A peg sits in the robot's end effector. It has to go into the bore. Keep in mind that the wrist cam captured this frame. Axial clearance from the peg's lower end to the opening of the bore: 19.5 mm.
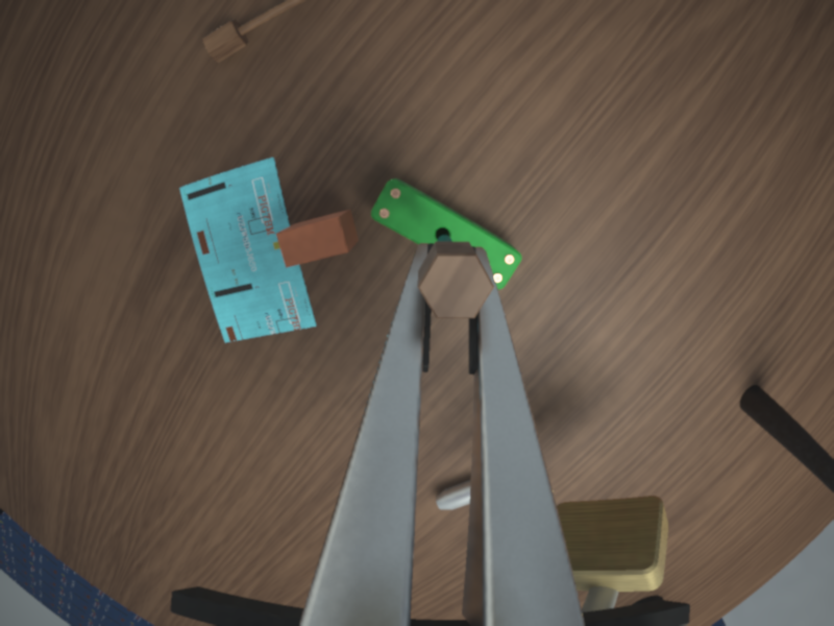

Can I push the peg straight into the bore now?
Yes. It's lined up and straight, so guide it straight in.
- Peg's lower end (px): [444, 242]
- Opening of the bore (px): [442, 234]
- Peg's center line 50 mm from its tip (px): [452, 274]
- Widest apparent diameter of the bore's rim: 15 px
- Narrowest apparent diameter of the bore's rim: 14 px
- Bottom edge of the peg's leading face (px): [444, 250]
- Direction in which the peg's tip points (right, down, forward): [0.02, -0.33, 0.94]
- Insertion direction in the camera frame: [0.02, -0.33, 0.94]
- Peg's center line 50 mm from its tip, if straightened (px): [452, 275]
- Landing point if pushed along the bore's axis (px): [442, 234]
